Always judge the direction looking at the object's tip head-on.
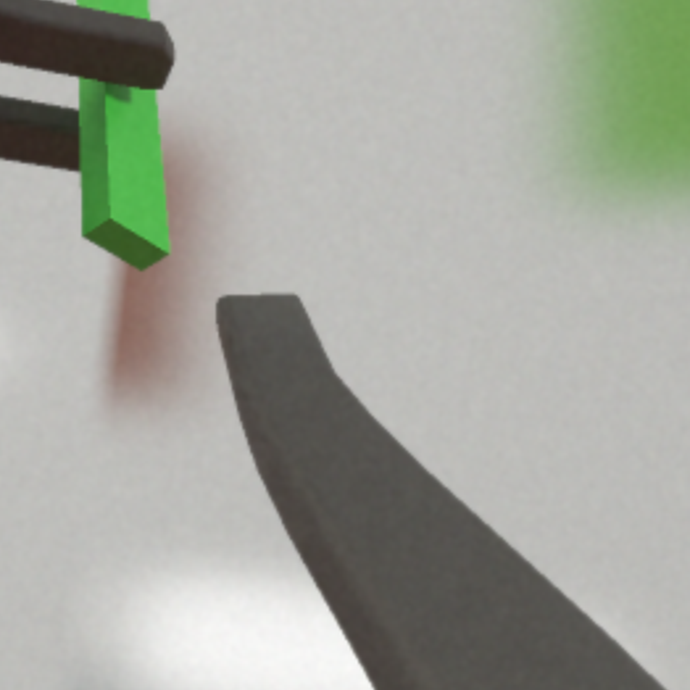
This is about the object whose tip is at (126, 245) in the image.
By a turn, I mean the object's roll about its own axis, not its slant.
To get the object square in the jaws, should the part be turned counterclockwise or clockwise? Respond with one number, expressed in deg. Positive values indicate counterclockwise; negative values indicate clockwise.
29
